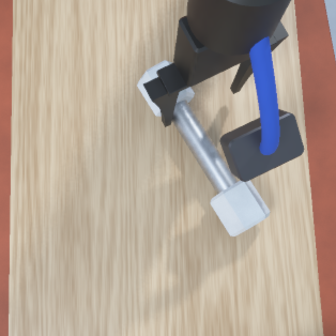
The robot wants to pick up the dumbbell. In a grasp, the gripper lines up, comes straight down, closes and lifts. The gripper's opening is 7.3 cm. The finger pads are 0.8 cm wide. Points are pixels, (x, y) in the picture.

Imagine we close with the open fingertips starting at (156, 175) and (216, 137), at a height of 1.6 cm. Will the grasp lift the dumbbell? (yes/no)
yes
